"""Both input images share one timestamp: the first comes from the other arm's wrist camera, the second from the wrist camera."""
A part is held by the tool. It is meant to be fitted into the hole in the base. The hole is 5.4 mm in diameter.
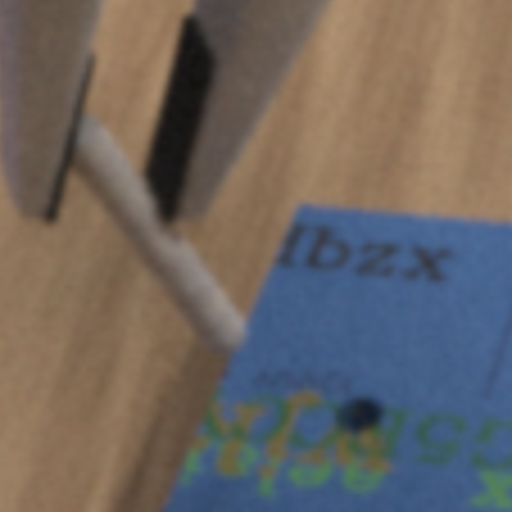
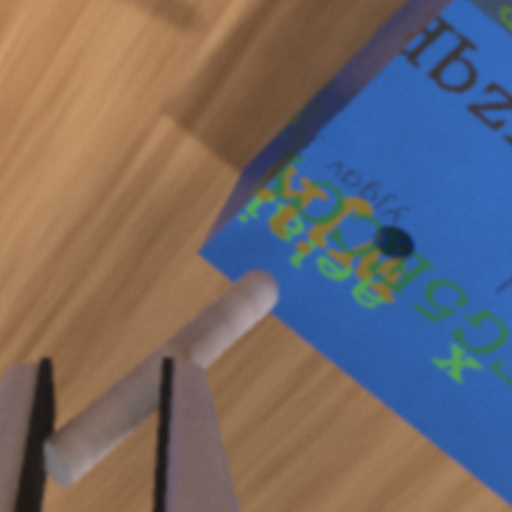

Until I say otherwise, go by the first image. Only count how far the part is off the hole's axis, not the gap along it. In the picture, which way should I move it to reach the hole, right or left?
right

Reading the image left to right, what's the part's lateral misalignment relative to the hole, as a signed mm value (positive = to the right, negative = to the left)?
-12.4 mm

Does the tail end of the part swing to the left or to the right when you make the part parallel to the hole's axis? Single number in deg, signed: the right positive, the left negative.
+21

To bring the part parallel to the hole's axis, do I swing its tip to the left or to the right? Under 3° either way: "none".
left

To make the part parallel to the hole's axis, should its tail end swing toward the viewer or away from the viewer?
away

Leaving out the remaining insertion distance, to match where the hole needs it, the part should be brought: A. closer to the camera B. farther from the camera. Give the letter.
B
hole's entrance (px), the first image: (357, 413)
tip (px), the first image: (233, 347)
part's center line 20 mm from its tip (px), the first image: (144, 226)
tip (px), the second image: (270, 280)
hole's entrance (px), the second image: (392, 243)
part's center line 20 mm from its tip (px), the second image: (156, 378)
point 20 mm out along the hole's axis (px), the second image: (353, 360)
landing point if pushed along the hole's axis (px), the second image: (302, 212)
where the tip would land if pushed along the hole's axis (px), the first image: (247, 437)
